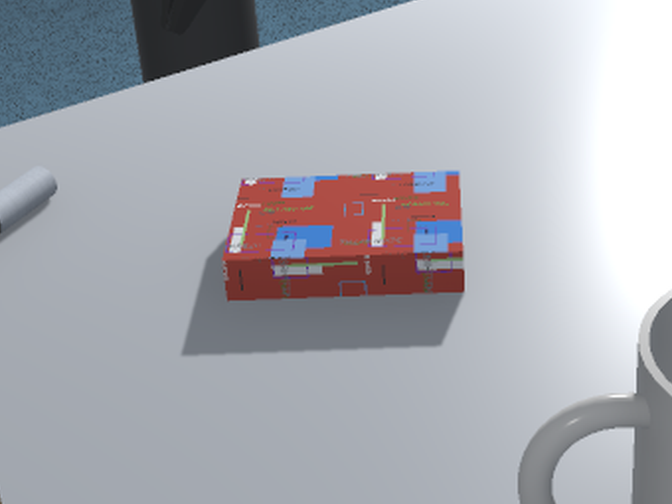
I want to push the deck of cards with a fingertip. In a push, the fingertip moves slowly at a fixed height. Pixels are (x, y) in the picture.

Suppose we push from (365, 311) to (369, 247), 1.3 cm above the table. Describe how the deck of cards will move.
It slides, and turns counterclockwise by about 15° (seen from above).
